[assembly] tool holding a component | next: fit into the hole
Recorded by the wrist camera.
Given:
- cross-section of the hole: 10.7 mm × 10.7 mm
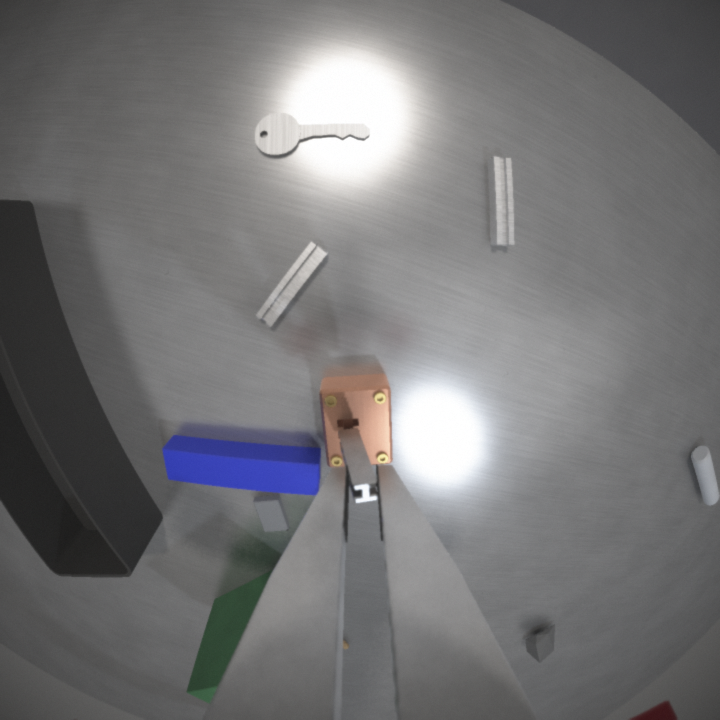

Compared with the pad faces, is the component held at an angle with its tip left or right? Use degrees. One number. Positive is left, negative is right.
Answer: 9
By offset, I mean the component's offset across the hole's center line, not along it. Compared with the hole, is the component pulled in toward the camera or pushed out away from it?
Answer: Pushed out
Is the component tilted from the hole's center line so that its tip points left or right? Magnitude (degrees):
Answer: 8 degrees left
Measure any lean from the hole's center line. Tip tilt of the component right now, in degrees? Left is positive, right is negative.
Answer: +8°
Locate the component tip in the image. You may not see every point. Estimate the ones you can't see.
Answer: (348, 436)
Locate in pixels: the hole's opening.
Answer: (348, 428)
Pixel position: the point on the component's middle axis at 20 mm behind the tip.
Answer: (355, 458)
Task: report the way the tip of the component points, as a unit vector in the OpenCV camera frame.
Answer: [-0.17, -0.29, 0.94]
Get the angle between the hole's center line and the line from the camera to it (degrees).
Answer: 27
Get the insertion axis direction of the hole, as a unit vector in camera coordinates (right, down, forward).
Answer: [-0.03, -0.29, 0.96]
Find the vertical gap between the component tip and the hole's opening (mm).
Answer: 6.6
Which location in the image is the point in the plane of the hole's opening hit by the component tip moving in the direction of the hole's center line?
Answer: (348, 430)
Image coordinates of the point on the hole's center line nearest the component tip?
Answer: (348, 435)
